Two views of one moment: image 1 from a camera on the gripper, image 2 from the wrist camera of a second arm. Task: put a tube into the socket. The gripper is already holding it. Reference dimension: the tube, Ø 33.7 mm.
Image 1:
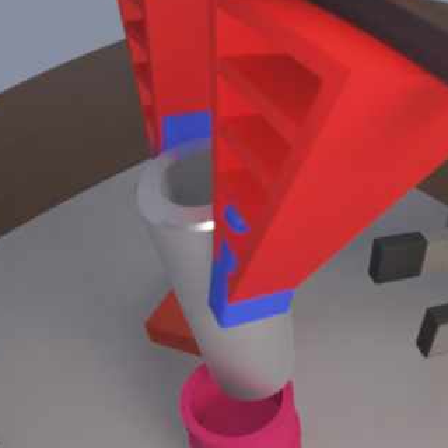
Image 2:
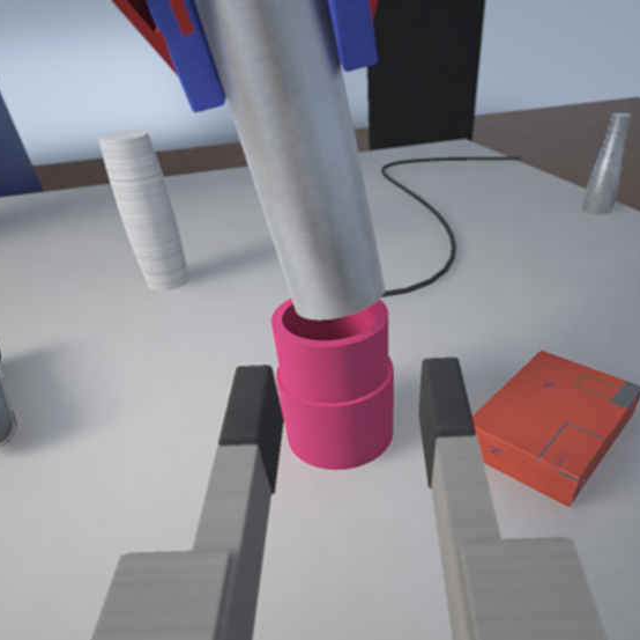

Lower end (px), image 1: (251,360)
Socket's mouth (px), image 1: (235,396)
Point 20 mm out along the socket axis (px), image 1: (228,366)
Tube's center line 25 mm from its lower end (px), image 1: (243,327)
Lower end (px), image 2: (339,296)
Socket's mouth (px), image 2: (329,314)
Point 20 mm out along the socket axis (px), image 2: (325,266)
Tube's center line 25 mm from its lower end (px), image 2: (321,228)
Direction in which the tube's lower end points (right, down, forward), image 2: [0.21, 0.78, 0.59]
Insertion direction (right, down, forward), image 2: [0.04, 0.76, 0.65]
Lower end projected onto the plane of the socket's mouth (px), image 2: (342,326)
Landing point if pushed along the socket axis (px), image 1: (255,379)
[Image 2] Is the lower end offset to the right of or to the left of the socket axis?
Right
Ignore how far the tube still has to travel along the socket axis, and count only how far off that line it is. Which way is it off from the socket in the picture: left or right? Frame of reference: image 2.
Right
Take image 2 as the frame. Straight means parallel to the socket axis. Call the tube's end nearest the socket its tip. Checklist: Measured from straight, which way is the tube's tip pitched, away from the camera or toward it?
The tip is pitched 4° toward the camera.
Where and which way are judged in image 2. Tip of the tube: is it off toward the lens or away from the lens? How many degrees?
Toward the lens, 4°
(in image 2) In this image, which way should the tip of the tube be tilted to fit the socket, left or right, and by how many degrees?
Left, 10 degrees
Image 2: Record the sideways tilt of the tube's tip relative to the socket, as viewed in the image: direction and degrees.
Right, 10°
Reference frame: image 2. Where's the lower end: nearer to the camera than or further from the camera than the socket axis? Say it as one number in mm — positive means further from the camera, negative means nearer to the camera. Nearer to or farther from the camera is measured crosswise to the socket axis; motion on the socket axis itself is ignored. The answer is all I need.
-10.0
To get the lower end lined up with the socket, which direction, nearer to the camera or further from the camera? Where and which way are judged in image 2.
Further
